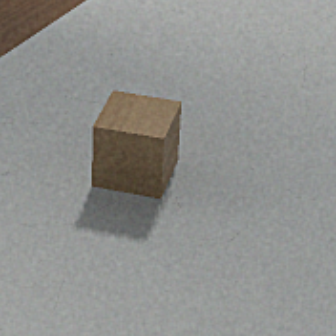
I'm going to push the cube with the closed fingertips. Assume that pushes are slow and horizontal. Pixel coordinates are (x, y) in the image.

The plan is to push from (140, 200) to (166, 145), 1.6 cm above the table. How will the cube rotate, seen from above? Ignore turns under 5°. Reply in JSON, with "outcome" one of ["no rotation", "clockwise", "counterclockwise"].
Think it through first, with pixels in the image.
In the image, it goes mostly up.
The center of mass is at (136, 144). Projected to the push's height, it's at (136, 135).
The push's line passes right of the center of mass.
Pushing up, right of the center of mass, turns it counterclockwise.
Answer: {"outcome": "counterclockwise"}
